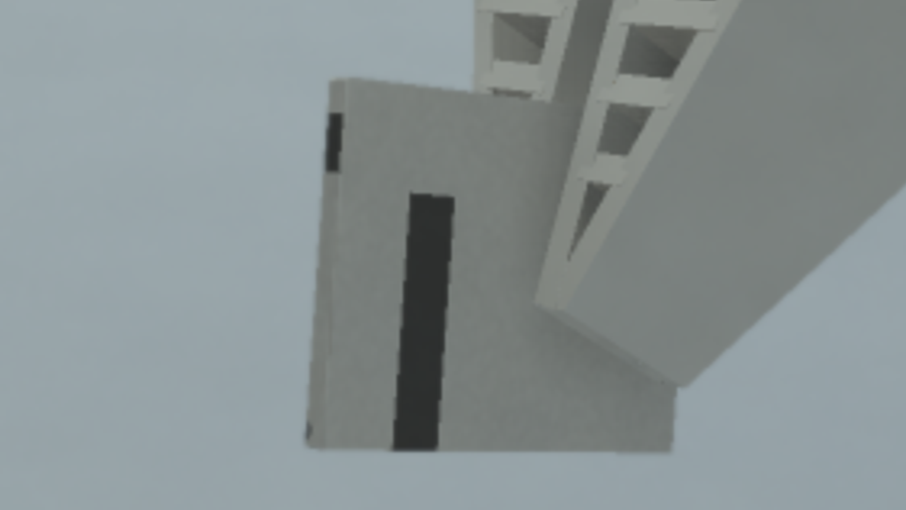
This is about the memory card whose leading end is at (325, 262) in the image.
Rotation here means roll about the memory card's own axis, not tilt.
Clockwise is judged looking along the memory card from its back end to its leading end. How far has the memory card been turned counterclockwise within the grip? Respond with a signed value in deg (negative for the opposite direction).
-6
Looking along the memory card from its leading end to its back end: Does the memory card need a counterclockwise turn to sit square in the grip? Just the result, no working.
No
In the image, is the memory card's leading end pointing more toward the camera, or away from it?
Toward
